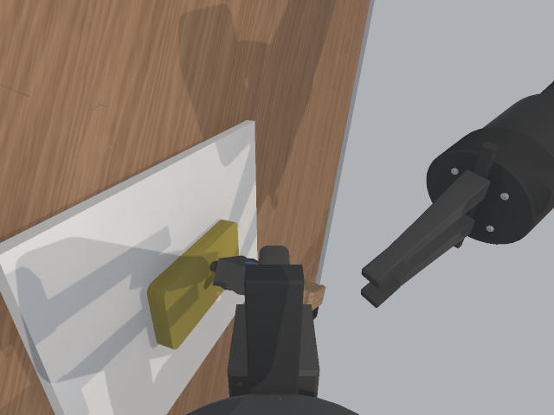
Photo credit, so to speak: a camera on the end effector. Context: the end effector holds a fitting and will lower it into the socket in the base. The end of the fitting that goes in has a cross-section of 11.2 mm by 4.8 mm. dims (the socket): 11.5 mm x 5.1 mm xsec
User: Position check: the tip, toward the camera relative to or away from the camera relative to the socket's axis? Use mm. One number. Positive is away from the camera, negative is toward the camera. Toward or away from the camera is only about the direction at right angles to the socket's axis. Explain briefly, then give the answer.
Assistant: Tip at (216, 265), socket at (210, 280)
Gap along the axis ≈ 3.1 mm
Pushed straight in, it lands at (210, 263)
Its miss has a component of 4.4 px toward the camera
Scale that way ≈ 0.9 px/mm
Offset = 4.4 / 0.9 = 4.9 mm
Final answer: -4.9
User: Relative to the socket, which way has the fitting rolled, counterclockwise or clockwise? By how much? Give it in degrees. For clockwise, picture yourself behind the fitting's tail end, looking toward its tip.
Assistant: clockwise, 29°
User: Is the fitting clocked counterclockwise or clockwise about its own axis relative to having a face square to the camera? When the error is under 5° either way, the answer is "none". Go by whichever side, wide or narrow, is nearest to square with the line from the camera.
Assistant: counterclockwise
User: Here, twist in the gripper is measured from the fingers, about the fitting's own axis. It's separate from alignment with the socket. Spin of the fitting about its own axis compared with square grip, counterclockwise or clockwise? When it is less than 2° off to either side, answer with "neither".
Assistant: clockwise
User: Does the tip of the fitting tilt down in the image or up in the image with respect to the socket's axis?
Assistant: up
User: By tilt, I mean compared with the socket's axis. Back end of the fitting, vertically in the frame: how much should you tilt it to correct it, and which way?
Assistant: 3°, up
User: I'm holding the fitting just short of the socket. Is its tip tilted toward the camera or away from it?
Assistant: Away from the camera.
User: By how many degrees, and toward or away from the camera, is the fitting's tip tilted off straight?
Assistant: 3 degrees, away from the camera.
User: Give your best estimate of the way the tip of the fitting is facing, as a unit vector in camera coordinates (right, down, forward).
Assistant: [-0.90, -0.21, 0.38]
